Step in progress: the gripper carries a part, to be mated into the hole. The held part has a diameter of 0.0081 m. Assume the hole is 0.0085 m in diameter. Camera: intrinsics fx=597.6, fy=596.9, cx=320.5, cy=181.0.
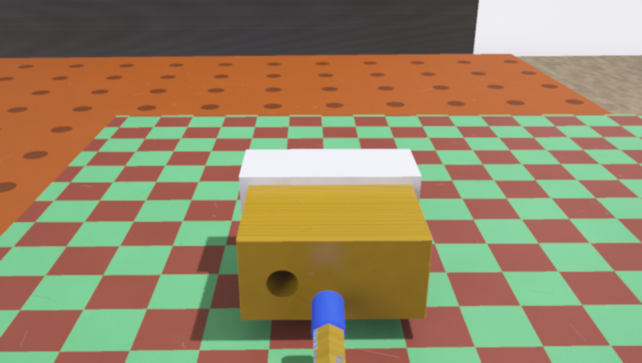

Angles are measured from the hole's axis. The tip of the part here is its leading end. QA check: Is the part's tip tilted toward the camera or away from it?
The tip is tilted 3° toward the camera.
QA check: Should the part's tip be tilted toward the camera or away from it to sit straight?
The tip should be tilted 3° away from the camera.
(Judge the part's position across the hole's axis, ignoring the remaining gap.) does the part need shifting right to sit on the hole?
no
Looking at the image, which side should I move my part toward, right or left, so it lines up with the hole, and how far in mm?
Left, 12 mm
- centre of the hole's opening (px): (282, 284)
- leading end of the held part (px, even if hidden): (327, 301)
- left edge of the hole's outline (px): (266, 283)
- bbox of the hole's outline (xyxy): [266, 270, 298, 297]
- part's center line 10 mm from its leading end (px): (328, 327)
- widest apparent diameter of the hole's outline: 32 px
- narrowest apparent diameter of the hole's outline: 27 px
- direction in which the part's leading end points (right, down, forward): [-0.01, -0.46, 0.89]
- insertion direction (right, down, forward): [-0.02, -0.41, 0.91]
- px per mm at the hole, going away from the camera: 3.2
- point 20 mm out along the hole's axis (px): (278, 332)
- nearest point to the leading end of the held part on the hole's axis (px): (281, 298)
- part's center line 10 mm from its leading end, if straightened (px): (328, 325)
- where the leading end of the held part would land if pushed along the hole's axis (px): (326, 287)
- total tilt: 3°
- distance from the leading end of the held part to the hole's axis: 12 mm
